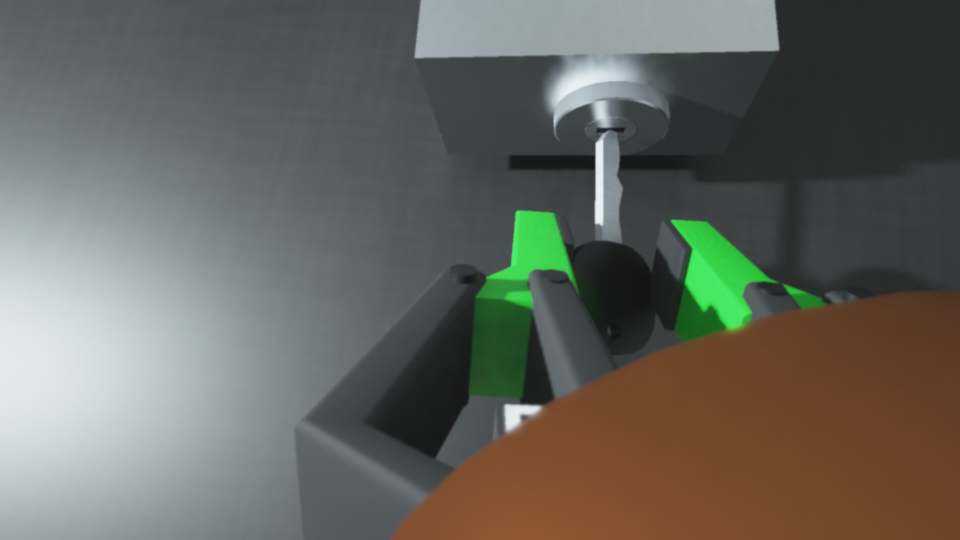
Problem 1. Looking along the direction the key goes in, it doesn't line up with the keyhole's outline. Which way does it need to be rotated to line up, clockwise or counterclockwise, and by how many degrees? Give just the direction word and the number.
counterclockwise 37

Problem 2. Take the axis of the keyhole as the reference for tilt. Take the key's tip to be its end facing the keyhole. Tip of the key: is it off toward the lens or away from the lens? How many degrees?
Toward the lens, 5°

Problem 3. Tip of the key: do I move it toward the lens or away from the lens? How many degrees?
Away from the lens, 5°

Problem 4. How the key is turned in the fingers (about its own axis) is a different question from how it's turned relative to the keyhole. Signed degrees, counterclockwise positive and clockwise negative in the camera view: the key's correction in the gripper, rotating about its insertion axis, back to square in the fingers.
28°
